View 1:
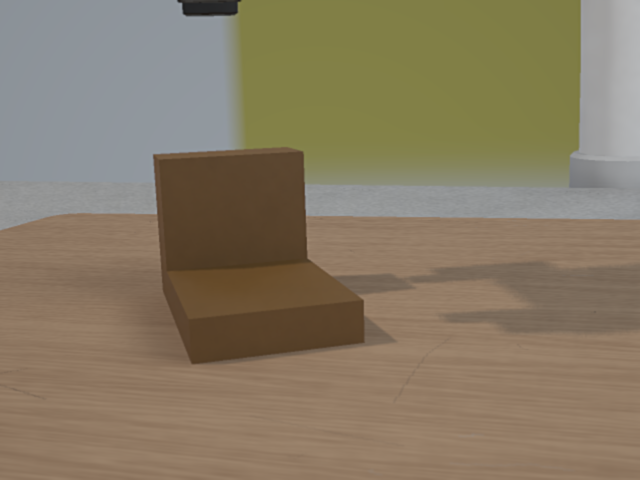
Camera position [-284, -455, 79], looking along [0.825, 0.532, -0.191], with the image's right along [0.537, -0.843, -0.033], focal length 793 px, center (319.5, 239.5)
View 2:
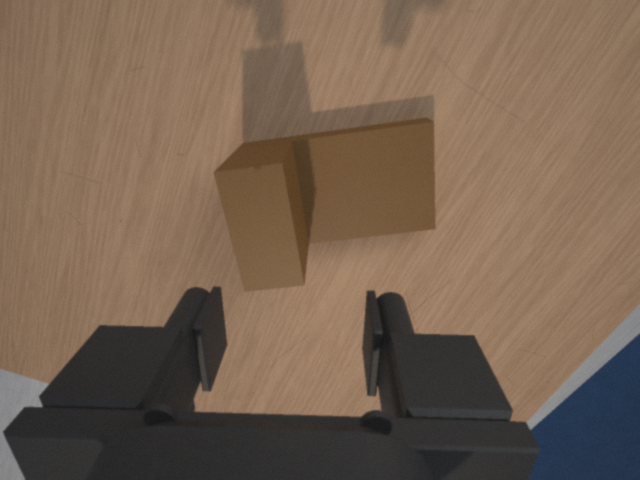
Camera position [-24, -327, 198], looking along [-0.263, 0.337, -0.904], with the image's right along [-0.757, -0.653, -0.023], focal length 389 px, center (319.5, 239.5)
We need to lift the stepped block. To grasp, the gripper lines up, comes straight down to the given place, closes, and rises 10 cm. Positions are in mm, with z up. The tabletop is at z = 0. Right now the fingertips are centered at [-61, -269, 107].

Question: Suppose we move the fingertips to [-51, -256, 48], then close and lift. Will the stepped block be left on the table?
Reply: No.

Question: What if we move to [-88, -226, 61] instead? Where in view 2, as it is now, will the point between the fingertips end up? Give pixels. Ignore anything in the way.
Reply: [289, 346]

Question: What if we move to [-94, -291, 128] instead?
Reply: [452, 390]
